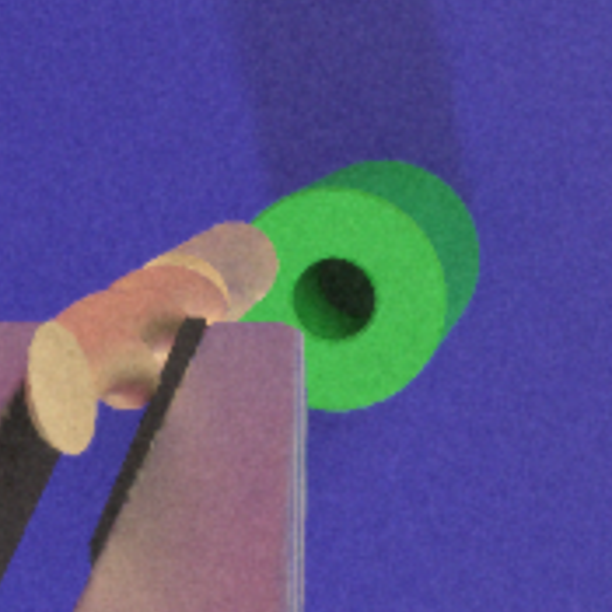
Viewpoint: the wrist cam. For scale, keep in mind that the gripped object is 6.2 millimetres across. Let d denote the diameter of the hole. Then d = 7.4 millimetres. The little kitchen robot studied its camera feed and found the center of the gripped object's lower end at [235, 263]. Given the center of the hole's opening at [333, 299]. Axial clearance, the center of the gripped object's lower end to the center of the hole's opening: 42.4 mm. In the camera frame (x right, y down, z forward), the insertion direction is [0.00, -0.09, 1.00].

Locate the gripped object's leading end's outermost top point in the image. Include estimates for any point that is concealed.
[234, 229]

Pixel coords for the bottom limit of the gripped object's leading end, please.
[235, 298]

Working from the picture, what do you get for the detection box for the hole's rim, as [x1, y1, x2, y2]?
[291, 258, 374, 340]

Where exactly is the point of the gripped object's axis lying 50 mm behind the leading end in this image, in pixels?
[136, 335]

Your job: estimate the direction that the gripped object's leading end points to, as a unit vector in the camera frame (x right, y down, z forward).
[-0.06, -0.07, 1.00]

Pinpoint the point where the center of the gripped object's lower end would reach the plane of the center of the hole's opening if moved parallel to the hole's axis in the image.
[316, 215]

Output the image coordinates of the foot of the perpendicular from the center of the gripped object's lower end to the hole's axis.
[255, 366]

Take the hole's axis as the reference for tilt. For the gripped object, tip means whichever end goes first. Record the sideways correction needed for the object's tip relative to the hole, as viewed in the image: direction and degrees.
Right, 4°

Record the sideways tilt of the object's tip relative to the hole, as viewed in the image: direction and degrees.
Left, 4°

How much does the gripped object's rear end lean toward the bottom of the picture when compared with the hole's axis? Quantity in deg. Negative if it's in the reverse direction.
-1

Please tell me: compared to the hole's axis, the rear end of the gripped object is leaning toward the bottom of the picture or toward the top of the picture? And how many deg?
Up, 1°

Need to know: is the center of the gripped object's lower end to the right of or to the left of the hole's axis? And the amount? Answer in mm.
Left, 1.3 mm

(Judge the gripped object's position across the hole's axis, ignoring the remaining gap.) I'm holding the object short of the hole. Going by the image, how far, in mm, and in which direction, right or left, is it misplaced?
1.3 mm, left

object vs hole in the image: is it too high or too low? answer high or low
high

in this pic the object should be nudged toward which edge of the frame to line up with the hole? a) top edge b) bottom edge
b
